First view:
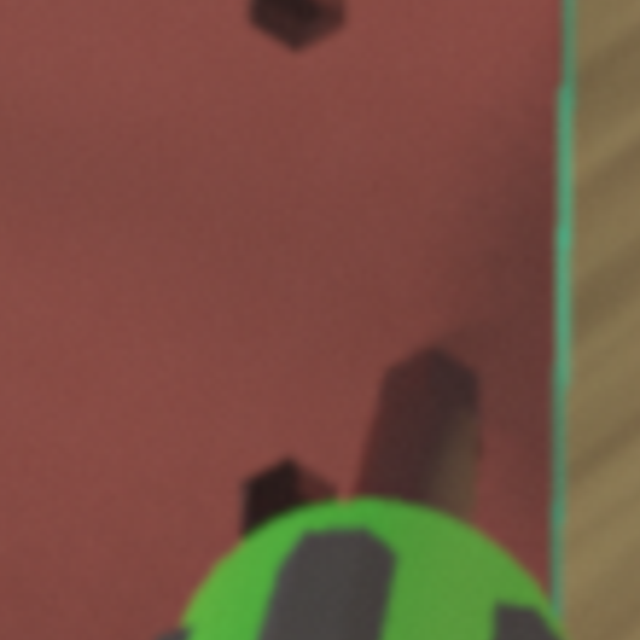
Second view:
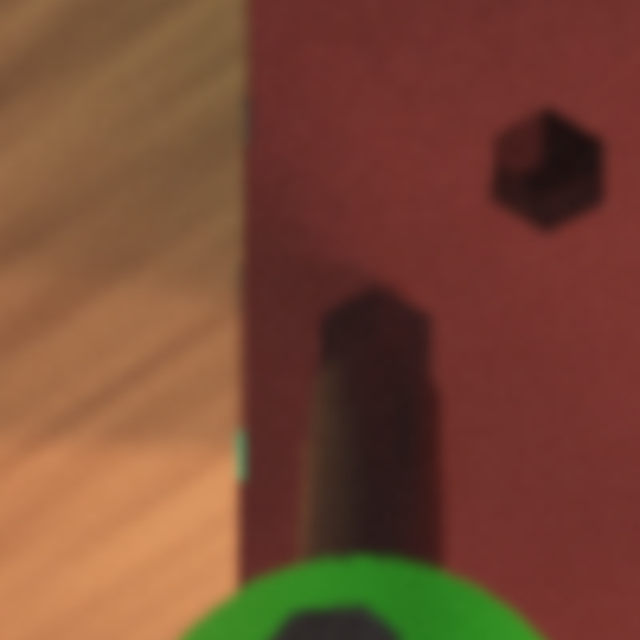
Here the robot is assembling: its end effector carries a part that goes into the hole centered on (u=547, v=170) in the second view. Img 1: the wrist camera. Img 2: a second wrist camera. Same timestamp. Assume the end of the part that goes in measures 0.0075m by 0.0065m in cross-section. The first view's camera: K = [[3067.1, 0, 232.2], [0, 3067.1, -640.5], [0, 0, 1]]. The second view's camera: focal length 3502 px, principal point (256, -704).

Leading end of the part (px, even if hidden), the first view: (432, 398)
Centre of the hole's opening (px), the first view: (287, 511)
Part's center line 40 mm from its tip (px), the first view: (391, 618)
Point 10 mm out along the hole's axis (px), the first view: (277, 571)
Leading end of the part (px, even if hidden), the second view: (377, 343)
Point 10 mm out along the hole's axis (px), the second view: (547, 217)
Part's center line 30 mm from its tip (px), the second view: (370, 563)
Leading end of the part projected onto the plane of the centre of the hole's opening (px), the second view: (380, 323)
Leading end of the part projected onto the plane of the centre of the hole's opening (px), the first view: (433, 379)
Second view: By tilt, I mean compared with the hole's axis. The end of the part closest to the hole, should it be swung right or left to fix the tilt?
It should be swung right.
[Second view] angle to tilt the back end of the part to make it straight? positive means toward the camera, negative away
+3.0°
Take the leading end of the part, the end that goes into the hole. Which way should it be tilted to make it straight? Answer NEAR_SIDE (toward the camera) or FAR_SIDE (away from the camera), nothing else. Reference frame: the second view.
FAR_SIDE
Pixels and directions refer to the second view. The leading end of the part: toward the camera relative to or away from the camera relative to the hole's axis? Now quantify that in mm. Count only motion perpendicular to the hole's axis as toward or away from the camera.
Away, 10 mm
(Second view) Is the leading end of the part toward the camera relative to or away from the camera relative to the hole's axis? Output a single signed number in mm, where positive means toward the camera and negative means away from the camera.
-10
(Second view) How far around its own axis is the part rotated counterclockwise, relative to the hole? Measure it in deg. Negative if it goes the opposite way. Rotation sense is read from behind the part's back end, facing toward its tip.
0.6
